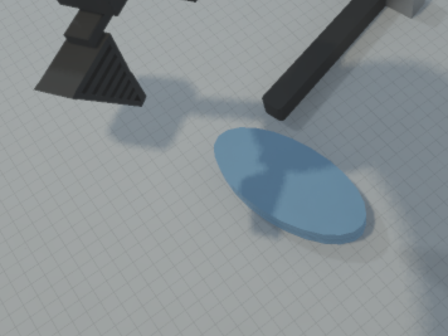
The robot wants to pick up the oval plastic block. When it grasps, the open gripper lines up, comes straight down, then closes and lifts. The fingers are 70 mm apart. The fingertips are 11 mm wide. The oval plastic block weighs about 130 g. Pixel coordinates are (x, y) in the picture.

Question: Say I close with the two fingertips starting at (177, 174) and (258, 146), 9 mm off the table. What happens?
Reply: A finger hits the oval plastic block on the way in.
